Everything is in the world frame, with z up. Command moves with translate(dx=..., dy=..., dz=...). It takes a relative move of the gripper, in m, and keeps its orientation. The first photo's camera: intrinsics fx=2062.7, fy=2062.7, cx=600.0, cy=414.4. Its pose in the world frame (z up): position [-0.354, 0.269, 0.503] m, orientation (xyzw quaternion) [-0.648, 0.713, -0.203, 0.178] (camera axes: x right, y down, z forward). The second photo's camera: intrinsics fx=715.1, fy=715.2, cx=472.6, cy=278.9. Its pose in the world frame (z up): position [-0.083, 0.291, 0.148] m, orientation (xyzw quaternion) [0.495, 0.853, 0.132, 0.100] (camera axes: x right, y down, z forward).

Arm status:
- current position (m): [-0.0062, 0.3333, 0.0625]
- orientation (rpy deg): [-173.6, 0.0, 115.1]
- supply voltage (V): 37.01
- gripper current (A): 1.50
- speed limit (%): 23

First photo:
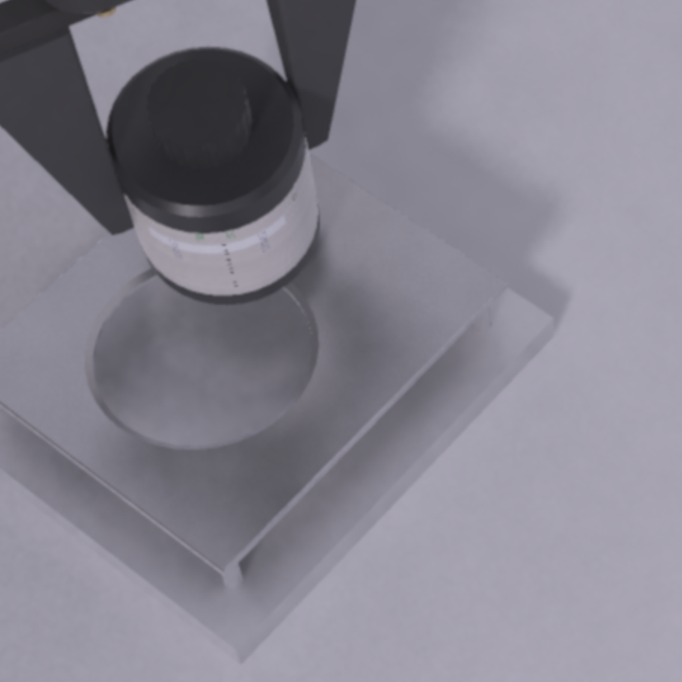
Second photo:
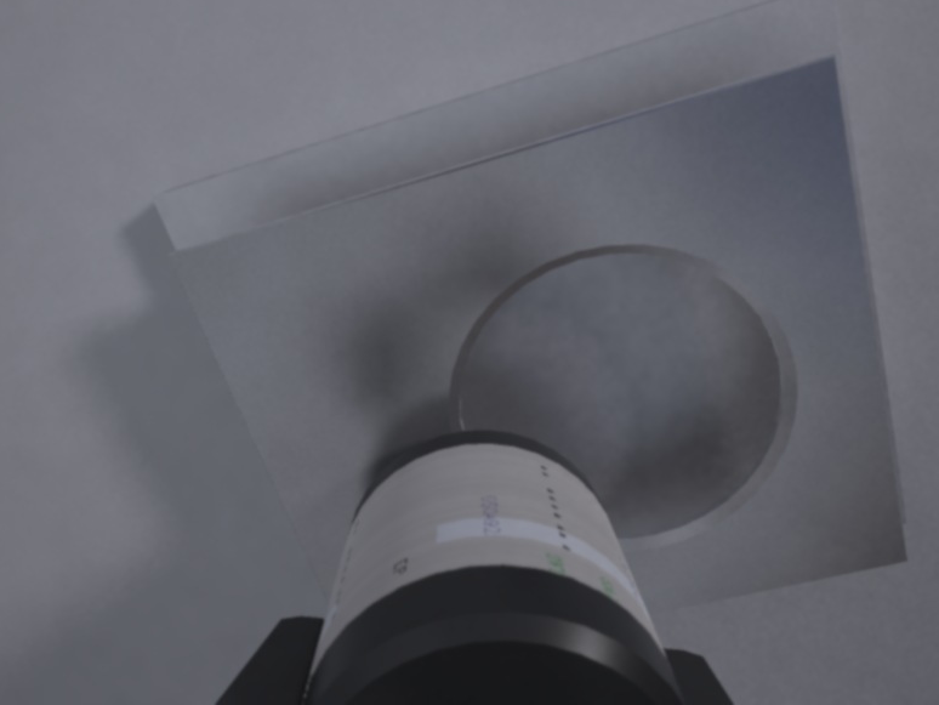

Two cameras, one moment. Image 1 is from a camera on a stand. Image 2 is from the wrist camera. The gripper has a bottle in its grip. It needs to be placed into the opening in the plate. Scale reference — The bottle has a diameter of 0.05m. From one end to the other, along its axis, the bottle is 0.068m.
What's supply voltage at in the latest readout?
37.01 V

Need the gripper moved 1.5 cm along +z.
translate(dx=0.0000, dy=0.0000, dz=0.0150)
